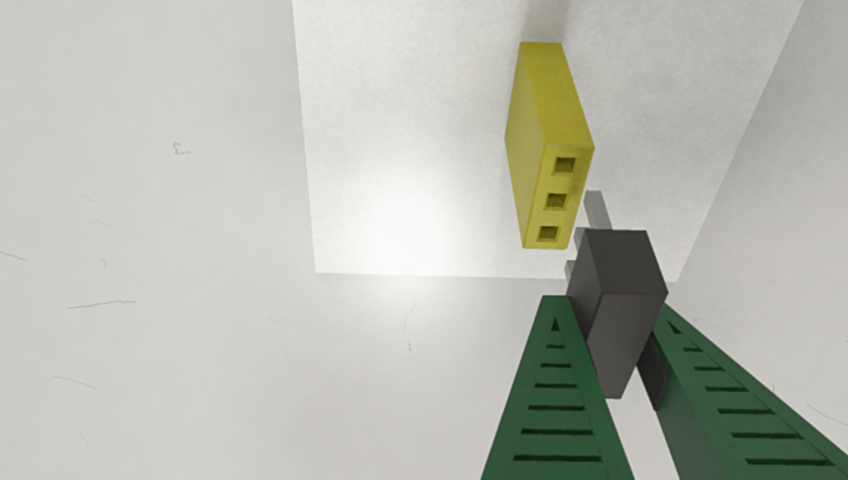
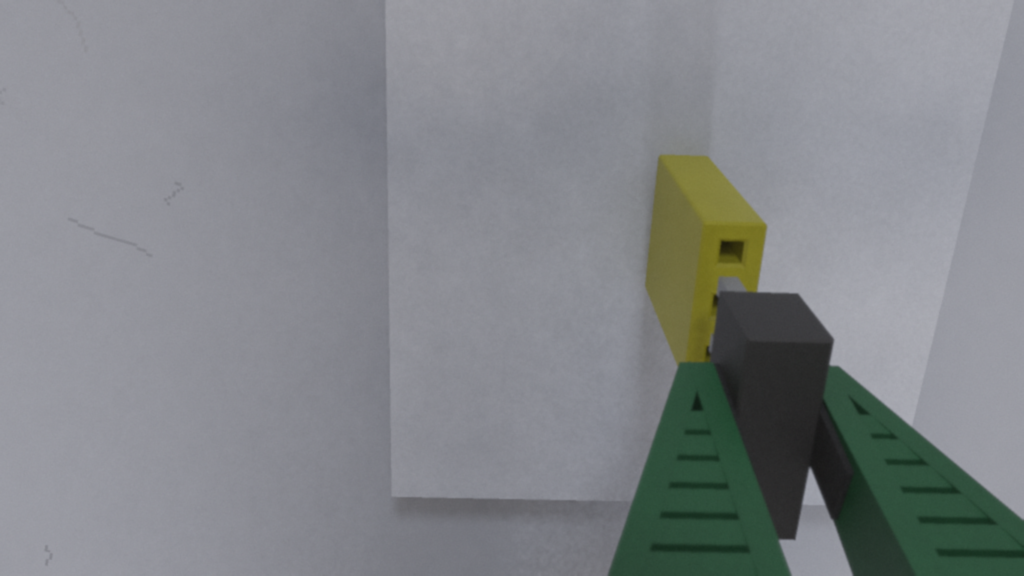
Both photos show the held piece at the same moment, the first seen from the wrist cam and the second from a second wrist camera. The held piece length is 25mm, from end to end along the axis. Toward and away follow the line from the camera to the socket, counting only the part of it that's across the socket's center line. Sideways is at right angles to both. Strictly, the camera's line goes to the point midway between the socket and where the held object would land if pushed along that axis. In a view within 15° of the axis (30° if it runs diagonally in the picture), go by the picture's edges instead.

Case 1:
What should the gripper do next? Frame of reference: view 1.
Move the held piece 2.9 mm left. Then slide it straight in.
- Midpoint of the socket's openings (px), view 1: (556, 202)
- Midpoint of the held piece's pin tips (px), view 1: (581, 232)
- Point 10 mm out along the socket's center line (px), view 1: (565, 240)
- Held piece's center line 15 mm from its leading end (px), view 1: (598, 298)
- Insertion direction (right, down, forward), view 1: [-0.01, -0.70, 0.72]
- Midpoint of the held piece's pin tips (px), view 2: (719, 341)
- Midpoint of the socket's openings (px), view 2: (724, 307)
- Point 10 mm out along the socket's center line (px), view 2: (742, 338)
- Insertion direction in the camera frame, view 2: [-0.02, -0.39, 0.92]
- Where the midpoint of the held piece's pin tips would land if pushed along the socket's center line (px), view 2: (704, 313)
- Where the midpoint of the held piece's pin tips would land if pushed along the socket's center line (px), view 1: (572, 197)
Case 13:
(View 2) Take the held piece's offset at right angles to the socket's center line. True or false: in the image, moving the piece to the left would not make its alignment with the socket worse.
False
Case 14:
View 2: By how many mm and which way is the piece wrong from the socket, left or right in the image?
2.9 mm left
